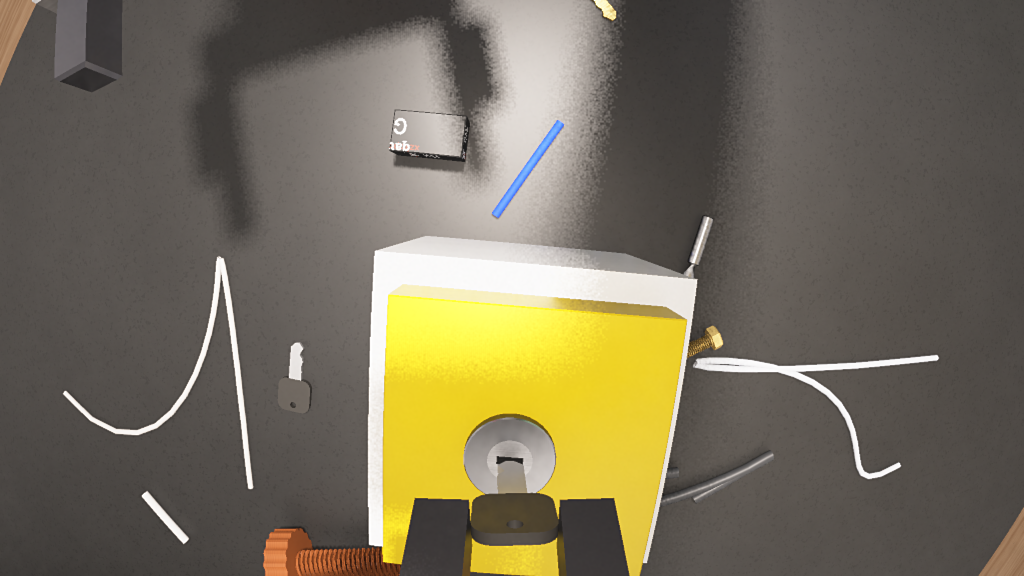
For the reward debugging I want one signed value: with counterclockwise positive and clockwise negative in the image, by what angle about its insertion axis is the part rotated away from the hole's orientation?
5°

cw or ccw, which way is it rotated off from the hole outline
ccw

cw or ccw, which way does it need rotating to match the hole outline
cw

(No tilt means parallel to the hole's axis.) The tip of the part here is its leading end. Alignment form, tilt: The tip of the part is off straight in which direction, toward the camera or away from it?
The tip is off straight by 2° away from the camera.

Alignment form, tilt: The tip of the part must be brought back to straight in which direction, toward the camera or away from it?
The tip must be brought back 2° toward the camera.

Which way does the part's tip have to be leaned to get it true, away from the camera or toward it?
Toward
